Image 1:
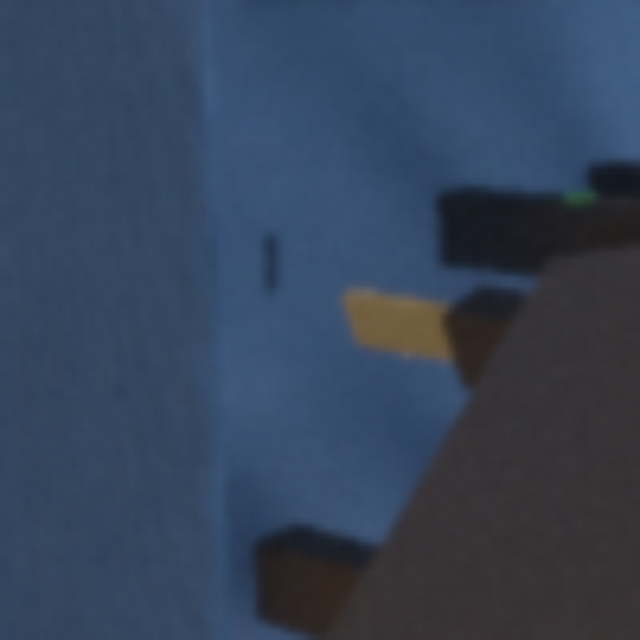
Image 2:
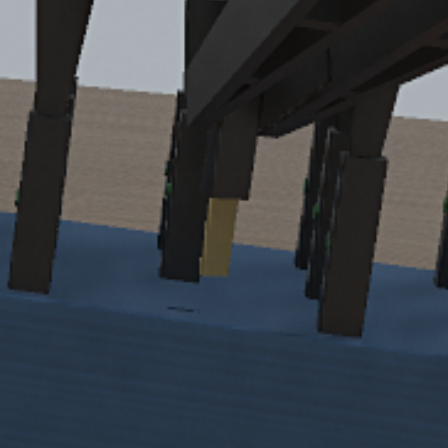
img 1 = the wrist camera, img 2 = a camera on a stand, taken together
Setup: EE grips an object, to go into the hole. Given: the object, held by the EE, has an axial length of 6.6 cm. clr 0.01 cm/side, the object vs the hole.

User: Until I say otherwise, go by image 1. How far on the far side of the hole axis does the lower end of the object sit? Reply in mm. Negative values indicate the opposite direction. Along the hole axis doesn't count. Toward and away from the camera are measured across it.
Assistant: 5.2
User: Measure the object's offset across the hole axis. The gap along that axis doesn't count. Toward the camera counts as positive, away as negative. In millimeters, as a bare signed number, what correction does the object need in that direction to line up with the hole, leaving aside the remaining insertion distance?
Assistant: 5.2
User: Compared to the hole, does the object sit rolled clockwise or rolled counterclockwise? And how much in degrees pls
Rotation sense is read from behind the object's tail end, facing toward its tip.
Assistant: Can't tell exactly from this view: somewhere between 5° counterclockwise and 36° counterclockwise. A closer look or another angle would help.
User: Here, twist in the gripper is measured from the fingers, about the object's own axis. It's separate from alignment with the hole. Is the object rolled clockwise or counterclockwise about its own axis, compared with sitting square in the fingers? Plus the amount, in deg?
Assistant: Unclear from this view: somewhere between 20° clockwise and 11° counterclockwise. I'd look again from closer, or from another side.
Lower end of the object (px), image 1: (354, 317)
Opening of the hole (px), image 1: (271, 264)
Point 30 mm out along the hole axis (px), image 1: (530, 300)
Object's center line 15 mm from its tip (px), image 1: (479, 338)
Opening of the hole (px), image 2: (182, 309)
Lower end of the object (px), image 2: (213, 275)
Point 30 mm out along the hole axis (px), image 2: (205, 140)
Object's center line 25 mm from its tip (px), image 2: (232, 135)
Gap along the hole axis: 5.9 mm
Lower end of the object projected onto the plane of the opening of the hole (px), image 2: (208, 307)
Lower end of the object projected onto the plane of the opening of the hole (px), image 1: (309, 310)
